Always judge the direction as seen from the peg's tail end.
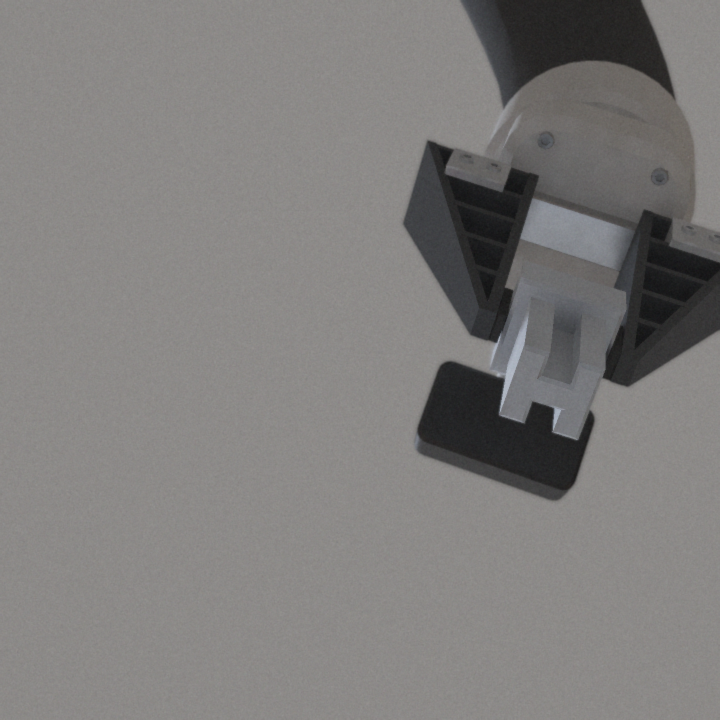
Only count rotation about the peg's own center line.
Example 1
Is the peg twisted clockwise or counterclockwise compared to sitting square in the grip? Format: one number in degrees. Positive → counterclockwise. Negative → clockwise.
0.0
